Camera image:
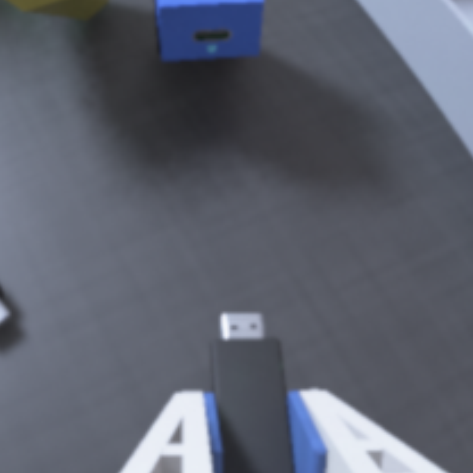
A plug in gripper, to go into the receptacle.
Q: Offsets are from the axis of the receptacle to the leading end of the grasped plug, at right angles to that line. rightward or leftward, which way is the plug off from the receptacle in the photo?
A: leftward
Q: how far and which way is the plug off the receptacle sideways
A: 3 mm left
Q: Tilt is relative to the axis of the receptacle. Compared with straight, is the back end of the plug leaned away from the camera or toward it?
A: Toward the camera
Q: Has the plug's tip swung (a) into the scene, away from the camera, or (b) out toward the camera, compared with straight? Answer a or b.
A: a
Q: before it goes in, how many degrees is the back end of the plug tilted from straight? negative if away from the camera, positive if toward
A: +12°
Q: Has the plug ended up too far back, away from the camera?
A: Yes
